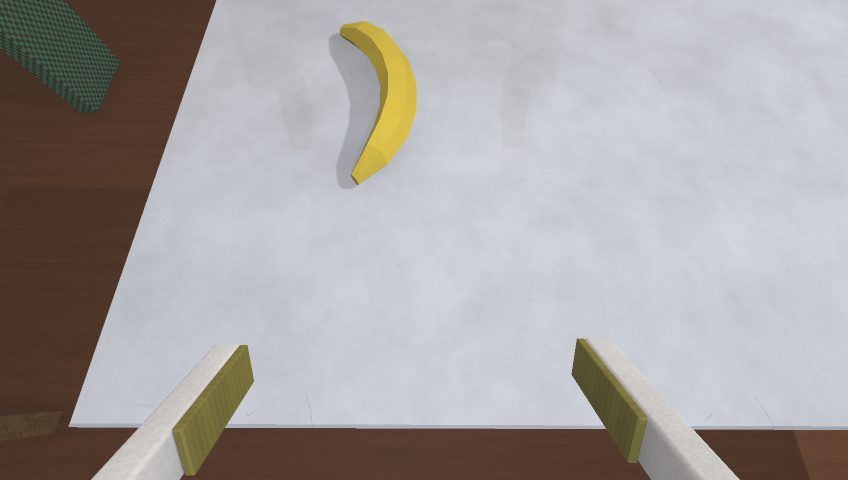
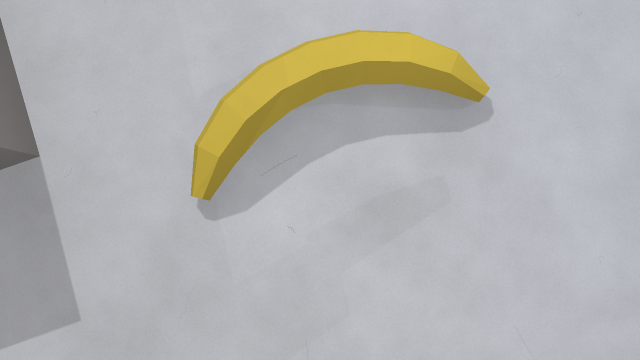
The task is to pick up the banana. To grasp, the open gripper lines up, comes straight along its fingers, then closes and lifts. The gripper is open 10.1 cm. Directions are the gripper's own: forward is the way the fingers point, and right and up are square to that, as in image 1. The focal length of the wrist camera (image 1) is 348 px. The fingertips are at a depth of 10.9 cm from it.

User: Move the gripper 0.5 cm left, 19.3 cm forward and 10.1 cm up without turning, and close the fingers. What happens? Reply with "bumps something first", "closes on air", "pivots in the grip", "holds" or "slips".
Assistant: holds

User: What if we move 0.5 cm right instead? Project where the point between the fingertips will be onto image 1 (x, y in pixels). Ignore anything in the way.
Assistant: [431, 359]

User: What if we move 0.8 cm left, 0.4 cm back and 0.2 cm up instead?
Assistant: [388, 361]
